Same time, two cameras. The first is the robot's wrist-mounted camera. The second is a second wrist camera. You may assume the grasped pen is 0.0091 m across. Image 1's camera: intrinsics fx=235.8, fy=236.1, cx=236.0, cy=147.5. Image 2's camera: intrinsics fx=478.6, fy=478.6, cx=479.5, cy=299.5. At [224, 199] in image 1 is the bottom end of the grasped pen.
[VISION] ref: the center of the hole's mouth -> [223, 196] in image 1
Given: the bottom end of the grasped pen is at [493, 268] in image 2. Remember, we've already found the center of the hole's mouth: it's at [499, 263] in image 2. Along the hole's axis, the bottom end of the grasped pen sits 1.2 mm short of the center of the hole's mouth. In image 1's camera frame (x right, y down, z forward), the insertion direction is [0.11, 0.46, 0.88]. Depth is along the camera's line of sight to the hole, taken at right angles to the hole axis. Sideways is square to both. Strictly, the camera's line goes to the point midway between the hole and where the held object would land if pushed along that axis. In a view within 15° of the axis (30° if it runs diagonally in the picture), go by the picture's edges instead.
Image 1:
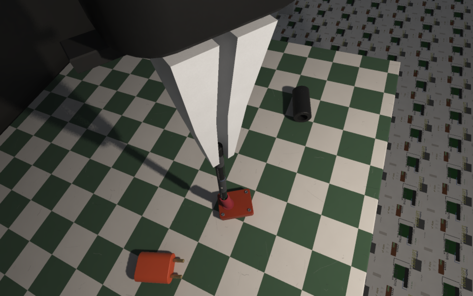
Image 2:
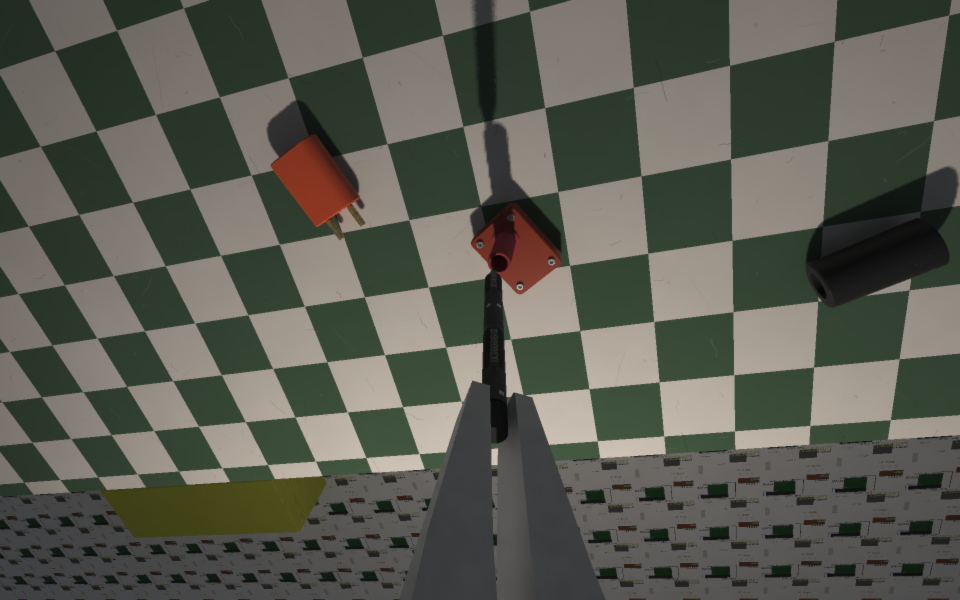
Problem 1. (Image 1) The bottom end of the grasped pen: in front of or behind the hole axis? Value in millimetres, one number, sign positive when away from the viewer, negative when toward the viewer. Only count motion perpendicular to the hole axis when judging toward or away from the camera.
-4.1
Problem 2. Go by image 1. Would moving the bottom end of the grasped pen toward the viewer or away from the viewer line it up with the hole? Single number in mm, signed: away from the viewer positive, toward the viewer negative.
4.1
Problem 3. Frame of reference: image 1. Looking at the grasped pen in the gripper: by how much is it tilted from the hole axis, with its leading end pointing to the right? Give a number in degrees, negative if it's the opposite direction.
-8
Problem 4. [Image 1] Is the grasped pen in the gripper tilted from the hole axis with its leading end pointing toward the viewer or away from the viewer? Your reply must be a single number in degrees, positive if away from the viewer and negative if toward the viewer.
0
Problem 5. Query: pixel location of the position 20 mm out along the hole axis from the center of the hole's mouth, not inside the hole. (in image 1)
[221, 191]
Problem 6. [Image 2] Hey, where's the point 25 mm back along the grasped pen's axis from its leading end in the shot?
[493, 288]
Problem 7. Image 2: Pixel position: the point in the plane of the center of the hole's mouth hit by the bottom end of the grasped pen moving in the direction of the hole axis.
[493, 268]
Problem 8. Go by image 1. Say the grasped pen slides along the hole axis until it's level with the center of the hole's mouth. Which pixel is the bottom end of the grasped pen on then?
[224, 199]
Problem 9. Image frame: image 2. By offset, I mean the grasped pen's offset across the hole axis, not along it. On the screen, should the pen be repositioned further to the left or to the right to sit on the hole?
It should be repositioned further to the right.
